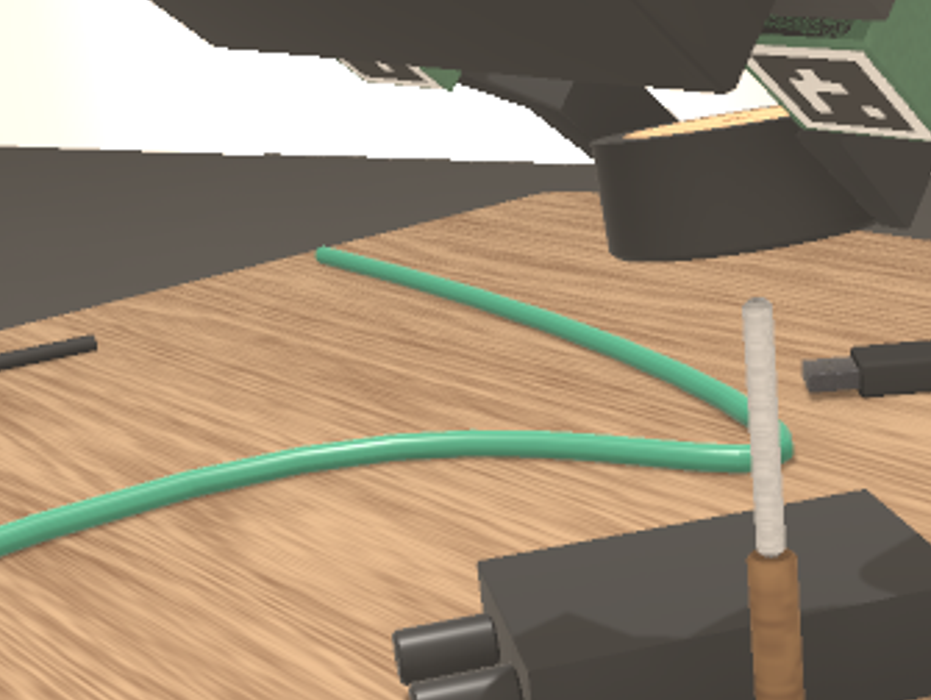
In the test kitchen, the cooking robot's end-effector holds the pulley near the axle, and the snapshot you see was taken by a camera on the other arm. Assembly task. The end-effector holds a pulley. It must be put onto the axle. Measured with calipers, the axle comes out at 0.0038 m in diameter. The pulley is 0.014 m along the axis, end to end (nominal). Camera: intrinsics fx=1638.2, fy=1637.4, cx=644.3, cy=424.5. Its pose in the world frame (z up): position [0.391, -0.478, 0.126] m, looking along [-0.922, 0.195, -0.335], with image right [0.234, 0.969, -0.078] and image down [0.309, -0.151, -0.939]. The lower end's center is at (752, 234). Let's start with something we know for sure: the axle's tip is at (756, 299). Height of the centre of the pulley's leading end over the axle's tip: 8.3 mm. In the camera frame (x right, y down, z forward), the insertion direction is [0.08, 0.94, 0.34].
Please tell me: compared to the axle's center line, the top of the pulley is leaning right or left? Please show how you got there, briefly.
Lower end at (752, 234)
10 mm back along its center line: (740, 152)
If it were straight, that would be at (747, 153)
The difference has a component of 7.5 px left
At about 8.32 px/mm, that's 7.5 / 8.32 = 0.9 mm
Its top leans asin(0.9 / 10) = 5° that way, so its lower end points right
Answer: Left
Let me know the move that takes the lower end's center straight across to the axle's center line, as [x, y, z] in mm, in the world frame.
[0.1, 0.0, 0.0]
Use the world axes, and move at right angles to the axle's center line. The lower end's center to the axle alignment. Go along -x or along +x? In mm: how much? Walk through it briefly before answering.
Move right ≈ 0.1 mm, along [0.28, 0.96, 0.00]
Move farther from the camera ≈ 0.0 mm, along [-0.96, 0.28, 0.00]
x: 0.1 × 0.28 + 0.0 × -0.96 = 0.0 mm
Answer: 0.0 mm
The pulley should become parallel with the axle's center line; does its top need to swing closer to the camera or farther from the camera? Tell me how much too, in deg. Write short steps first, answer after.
If it were straight, the pulley would be seen about 77° from end-on
It's seen about 83° from end-on
Its top leans 83 - 77 = 6° farther from the camera, so its lower end points closer to the camera
Answer: 6° closer
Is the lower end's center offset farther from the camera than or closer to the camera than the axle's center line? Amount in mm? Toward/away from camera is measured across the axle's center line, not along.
0.0 mm
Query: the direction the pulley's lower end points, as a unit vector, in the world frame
[0.13, 0.06, -0.99]
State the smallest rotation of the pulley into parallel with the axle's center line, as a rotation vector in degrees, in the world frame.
[-3, 7, 0]
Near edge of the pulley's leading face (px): (752, 253)
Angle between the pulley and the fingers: 52°
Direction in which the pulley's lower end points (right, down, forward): [0.16, 0.96, 0.22]
